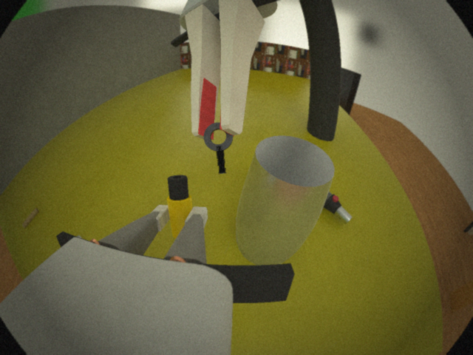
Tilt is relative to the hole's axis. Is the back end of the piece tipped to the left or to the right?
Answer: left

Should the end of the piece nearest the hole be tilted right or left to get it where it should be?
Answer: left

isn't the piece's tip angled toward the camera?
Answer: yes

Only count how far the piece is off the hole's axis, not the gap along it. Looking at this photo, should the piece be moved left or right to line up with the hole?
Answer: It should be moved left.

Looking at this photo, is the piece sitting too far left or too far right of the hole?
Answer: It's sitting too far right.
